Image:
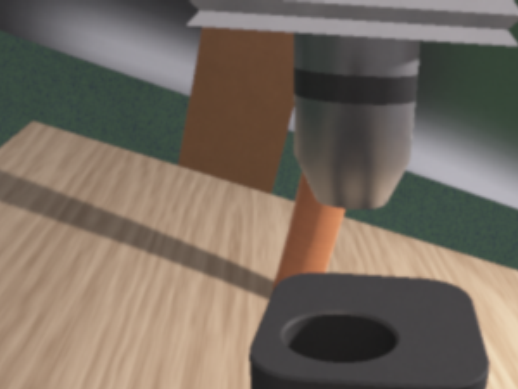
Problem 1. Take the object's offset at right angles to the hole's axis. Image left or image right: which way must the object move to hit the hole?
Image left
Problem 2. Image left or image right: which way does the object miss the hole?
Image right
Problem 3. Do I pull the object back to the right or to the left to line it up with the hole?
left
